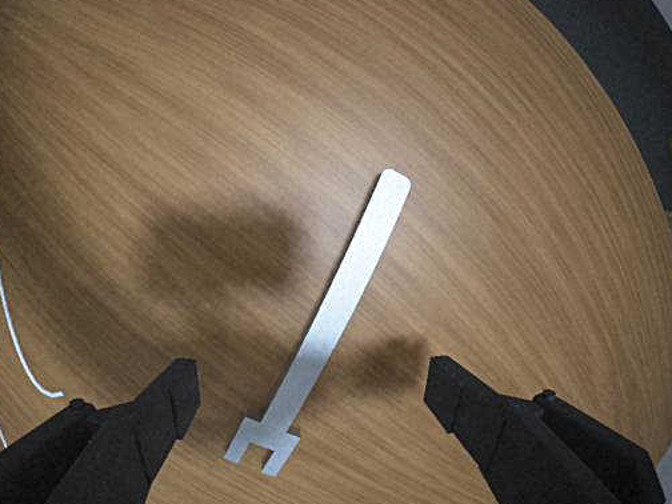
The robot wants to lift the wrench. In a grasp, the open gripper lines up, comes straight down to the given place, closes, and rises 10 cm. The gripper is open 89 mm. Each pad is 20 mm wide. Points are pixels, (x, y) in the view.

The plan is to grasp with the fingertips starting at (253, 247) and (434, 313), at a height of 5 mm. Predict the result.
It's held firmly, and lifts cleanly.
